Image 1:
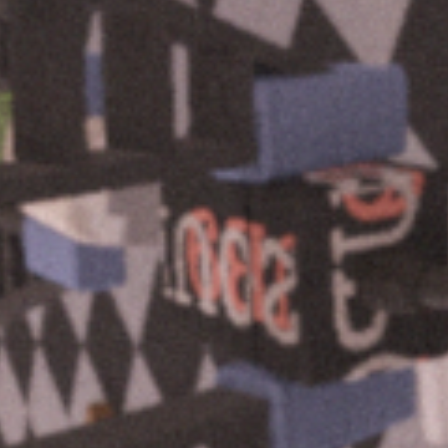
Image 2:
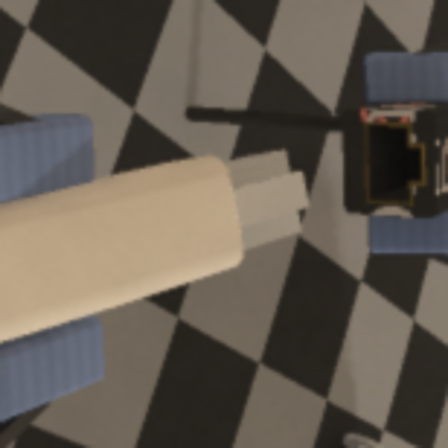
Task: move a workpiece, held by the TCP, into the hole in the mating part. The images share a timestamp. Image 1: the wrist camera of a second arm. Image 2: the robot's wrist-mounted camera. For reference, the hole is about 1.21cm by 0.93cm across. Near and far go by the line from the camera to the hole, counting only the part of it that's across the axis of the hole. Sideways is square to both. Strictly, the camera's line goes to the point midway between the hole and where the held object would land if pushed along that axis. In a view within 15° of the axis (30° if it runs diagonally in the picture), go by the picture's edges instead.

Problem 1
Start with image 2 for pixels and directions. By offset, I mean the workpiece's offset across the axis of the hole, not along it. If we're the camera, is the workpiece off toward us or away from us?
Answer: away from us
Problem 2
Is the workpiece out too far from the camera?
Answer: Yes
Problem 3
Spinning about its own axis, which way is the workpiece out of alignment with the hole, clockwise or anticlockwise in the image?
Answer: It's out anticlockwise.
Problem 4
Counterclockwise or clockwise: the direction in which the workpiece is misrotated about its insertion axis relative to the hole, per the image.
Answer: counterclockwise
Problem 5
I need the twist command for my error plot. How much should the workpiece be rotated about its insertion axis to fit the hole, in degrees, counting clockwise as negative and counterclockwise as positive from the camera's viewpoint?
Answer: -11°
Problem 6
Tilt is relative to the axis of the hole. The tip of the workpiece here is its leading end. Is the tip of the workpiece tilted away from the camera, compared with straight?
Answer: No
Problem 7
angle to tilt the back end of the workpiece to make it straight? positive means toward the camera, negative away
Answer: +10°
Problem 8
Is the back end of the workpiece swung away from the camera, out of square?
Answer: Yes
